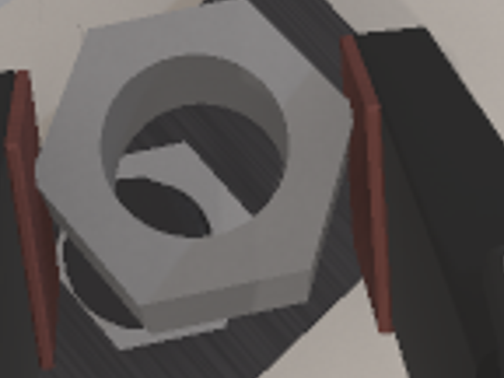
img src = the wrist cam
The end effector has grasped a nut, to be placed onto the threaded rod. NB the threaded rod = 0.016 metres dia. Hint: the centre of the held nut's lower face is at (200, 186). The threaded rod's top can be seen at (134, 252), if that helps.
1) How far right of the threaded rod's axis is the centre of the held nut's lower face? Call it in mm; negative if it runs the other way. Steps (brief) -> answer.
Leading end at (200, 186), threaded rod at (134, 252)
Gap along the axis ≈ 14.0 mm
Pushed straight on, it lands at (201, 189)
Its miss has a component of 67.1 px right
Scale that way ≈ 9.35 px/mm
Offset = 67.1 / 9.35 = 7.2 mm
Answer: 7.2

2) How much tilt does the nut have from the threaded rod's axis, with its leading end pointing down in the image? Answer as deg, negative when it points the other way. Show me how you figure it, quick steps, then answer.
Leading end at (200, 186)
10 mm back along its center line: (195, 155)
If it were straight, that would be at (199, 183)
The difference has a component of 28.3 px up in the image
At about 11.27 px/mm, that's 28.3 / 11.27 = 2.5 mm
Its back end leans asin(2.5 / 10) = 14° that way, so its leading end points down in the image
Answer: 14

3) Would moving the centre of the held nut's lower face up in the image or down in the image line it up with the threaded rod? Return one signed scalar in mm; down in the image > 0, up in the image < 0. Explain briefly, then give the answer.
Leading end at (200, 186), threaded rod at (134, 252)
Gap along the axis ≈ 14.0 mm
Pushed straight on, it lands at (201, 189)
Its miss has a component of 63.0 px up in the image
Scale that way ≈ 9.63 px/mm
Offset = 63.0 / 9.63 = 6.5 mm
Answer: 6.5
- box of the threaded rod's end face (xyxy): [67, 182, 202, 323]
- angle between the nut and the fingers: 47 degrees
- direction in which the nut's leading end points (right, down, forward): [0.08, 0.47, 0.88]
